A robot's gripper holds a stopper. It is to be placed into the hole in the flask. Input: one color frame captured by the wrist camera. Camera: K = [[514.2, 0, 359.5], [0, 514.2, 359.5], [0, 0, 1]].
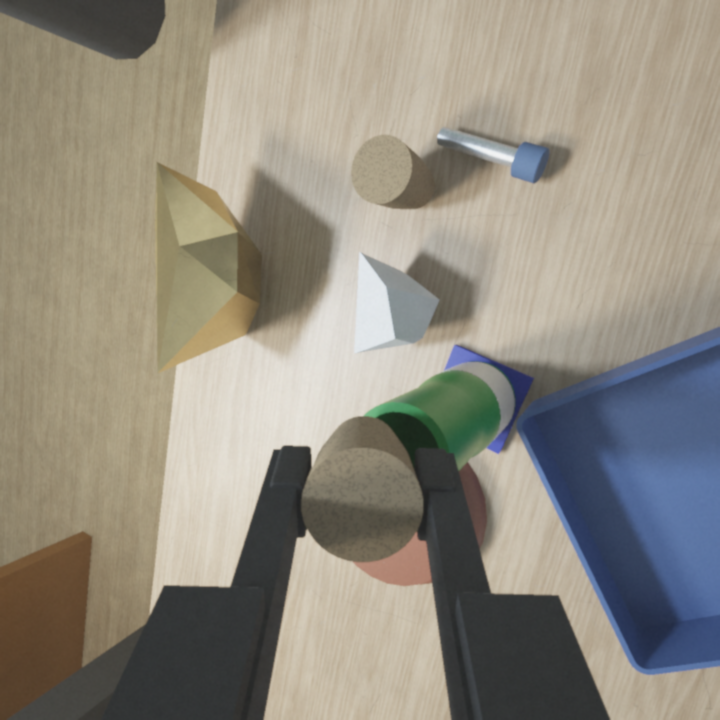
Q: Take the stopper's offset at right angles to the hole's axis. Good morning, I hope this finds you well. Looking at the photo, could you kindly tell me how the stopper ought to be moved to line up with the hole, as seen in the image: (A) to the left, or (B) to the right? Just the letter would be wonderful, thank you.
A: B
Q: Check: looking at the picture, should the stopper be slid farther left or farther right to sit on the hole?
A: Farther right
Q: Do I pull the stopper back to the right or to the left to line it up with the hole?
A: right
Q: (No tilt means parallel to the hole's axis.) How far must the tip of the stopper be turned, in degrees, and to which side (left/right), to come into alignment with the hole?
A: 26 degrees, right
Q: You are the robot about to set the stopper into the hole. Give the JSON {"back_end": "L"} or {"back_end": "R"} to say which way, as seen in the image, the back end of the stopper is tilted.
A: {"back_end": "R"}
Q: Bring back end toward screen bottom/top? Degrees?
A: Toward screen top, 2°
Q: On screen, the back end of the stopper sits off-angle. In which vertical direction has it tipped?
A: Down
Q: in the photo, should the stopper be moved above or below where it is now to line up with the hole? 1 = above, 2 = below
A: 2
